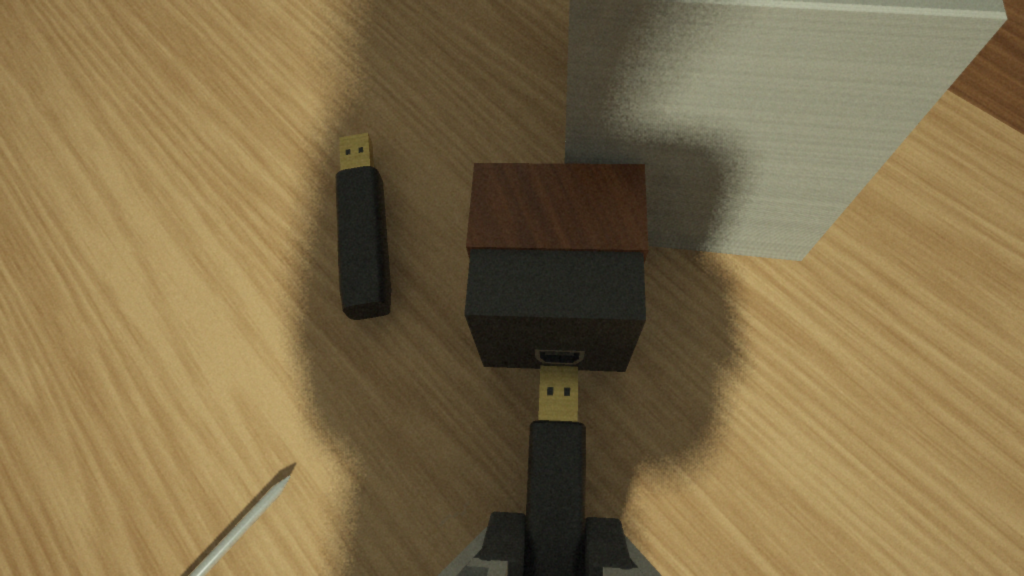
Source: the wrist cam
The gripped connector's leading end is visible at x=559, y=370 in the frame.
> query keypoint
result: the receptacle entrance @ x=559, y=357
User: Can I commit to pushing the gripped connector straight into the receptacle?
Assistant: Yes. It's lined up and straight, so push it straight in.
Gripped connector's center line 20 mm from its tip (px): x=556, y=464
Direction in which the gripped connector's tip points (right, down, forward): [0.06, -0.91, 0.41]
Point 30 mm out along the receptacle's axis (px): x=555, y=501
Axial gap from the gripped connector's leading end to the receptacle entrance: 2.9 mm
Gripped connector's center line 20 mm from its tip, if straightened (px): x=556, y=464
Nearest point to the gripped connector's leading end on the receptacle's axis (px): x=559, y=370
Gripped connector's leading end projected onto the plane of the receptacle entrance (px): x=559, y=357
